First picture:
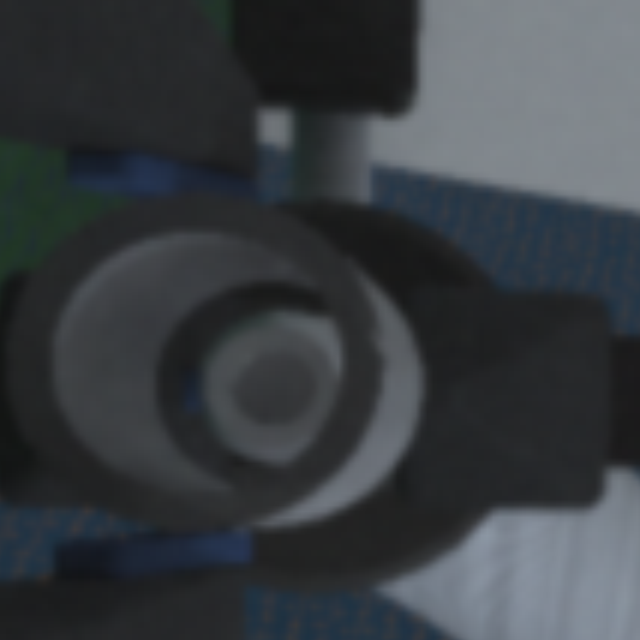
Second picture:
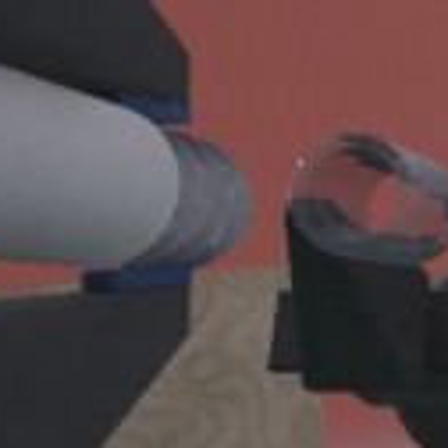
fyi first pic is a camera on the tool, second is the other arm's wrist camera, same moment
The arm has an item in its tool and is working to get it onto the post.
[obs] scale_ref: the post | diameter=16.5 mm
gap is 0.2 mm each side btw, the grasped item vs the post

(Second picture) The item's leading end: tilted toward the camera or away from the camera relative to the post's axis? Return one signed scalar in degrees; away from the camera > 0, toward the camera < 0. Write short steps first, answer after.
Leading end at (351, 194)
30 mm back along its center line: (404, 209)
If it were straight, that would be at (399, 210)
The difference has a component of 5.2 px toward the camera
At about 4.97 px/mm, that's 5.2 / 4.97 = 1.0 mm
Its tail end leans asin(1.0 / 30) = 2° that way, so its leading end points away from the camera
So: 2
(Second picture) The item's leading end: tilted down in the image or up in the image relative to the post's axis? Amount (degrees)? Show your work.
Leading end at (351, 194)
30 mm back along its center line: (404, 209)
If it were straight, that would be at (399, 210)
The difference has a component of 1.8 px up in the image
At about 5.01 px/mm, that's 1.8 / 5.01 = 0.4 mm
Its tail end leans asin(0.4 / 30) = 1° that way, so its leading end points down in the image
So: Down, 1°
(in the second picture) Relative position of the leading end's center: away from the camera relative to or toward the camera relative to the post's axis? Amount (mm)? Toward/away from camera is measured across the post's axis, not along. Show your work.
Leading end at (351, 194), post at (204, 208)
Gap along the axis ≈ 59.6 mm
Pushed straight on, it lands at (203, 147)
Its miss has a component of 18.1 px away from the camera
Scale that way ≈ 7.75 px/mm
Offset = 18.1 / 7.75 = 2.3 mm
So: Away, 2.3 mm
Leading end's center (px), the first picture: (272, 385)
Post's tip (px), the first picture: (273, 387)
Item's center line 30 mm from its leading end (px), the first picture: (207, 364)
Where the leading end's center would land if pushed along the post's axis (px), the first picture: (354, 392)
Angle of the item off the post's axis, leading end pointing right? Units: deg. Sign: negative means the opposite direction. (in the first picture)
0
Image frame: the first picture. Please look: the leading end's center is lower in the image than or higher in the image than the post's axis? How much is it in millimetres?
Lower, 0.5 mm
